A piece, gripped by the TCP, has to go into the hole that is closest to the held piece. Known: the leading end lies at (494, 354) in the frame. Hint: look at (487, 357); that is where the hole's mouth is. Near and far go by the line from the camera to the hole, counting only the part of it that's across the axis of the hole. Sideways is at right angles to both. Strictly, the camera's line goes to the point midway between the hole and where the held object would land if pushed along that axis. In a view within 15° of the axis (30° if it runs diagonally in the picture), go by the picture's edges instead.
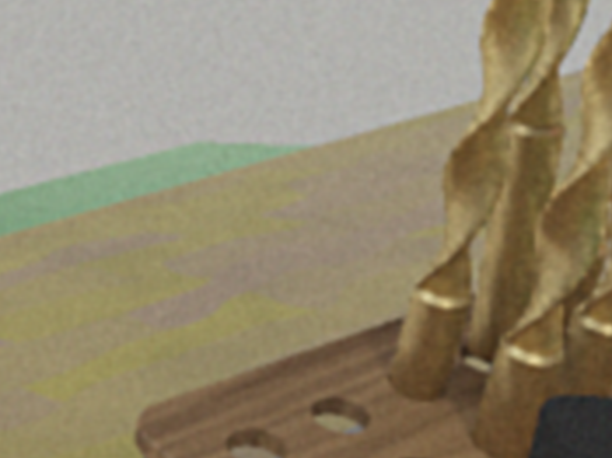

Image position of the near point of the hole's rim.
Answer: (483, 370)
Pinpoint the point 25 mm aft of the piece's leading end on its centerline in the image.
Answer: (514, 241)
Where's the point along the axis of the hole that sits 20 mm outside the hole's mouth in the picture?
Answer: (513, 271)
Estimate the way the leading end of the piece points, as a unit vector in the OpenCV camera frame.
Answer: [0.01, 0.87, 0.49]
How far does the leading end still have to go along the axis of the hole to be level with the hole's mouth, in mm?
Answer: 2.0 mm
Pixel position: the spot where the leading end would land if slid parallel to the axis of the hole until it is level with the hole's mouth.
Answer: (491, 362)
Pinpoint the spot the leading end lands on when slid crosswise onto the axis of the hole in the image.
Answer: (490, 348)
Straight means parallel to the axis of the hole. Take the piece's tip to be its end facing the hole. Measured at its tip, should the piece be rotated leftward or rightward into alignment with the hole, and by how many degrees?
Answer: Leftward, 6°
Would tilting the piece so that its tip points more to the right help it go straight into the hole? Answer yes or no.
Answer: no
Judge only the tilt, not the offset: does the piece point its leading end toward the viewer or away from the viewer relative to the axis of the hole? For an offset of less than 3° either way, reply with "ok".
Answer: ok
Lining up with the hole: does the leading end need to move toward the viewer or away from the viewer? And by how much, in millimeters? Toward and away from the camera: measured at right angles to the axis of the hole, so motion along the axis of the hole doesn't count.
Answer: 1.5 mm away
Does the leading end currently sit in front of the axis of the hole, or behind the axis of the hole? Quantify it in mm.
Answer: 1.5 mm in front
